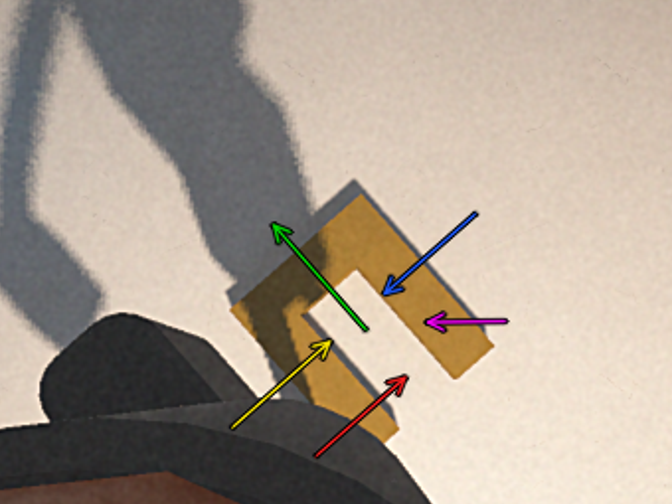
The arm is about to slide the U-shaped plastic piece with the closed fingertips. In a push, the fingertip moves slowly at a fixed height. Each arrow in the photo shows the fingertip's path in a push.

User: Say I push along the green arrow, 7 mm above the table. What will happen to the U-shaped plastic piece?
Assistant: It slides along with almost no turn.
